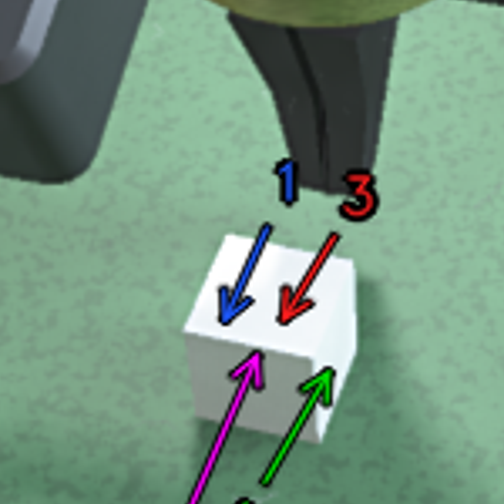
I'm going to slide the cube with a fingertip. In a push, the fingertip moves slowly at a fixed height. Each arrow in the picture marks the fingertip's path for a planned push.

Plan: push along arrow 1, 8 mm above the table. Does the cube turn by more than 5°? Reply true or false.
true
